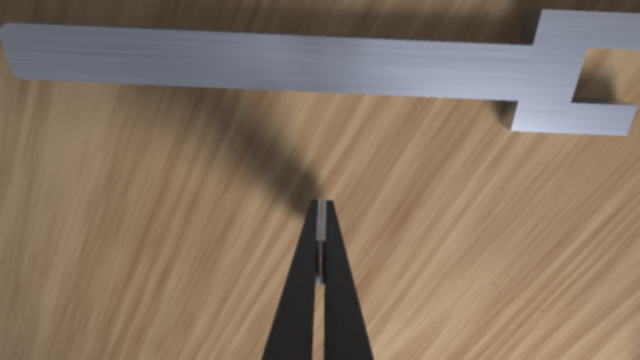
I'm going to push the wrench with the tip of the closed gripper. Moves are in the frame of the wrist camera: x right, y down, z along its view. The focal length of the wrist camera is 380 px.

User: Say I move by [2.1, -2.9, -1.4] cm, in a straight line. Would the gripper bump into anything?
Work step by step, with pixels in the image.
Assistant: Path of the gripper's tip: [321, 218] to [382, 139]
Height above the table: 0.5 cm to 0.5 cm
Nothing is in the way.
Answer: No.
